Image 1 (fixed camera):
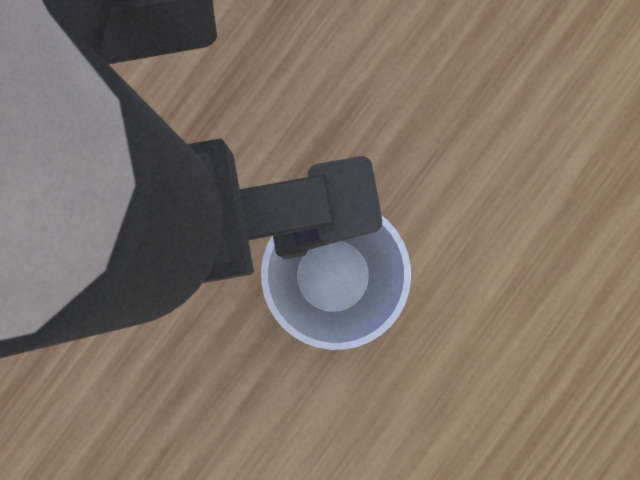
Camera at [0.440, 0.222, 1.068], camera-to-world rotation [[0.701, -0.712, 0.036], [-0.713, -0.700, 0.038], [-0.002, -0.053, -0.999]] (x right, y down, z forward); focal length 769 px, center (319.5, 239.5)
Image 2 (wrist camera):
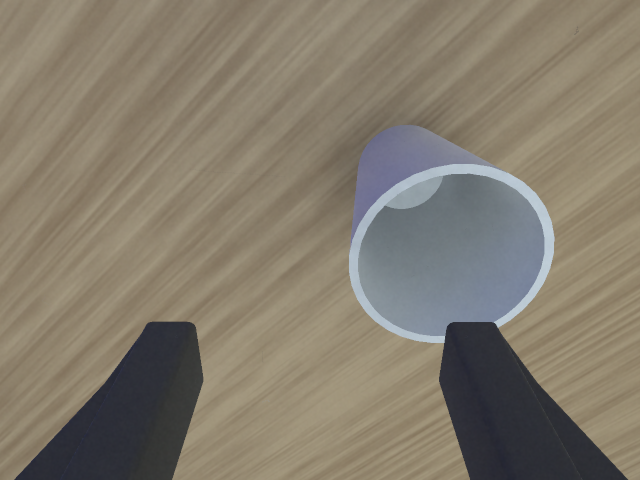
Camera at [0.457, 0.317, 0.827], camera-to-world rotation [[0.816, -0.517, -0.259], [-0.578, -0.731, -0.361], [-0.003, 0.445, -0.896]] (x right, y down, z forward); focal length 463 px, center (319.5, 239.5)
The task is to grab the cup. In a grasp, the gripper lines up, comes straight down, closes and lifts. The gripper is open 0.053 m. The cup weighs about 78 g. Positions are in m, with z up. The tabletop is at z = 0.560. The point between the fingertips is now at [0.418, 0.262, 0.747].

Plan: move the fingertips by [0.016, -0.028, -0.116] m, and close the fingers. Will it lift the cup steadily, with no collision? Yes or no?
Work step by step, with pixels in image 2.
Open fingertips: [327, 207] and [443, 207]
Their height above the table: 0.070 m
Way in: clear.
The fingers overlap it by 0.043 m from their tips.
Width at the pads: 0.005 m
Once gripped, the pads press on it about 5° from head-on.
Weight: about 78 g
Center of mass: [420, 204], 0.034 m horizontally from the middle of where it's gripped
The pads can hold that.
Answer: Yes
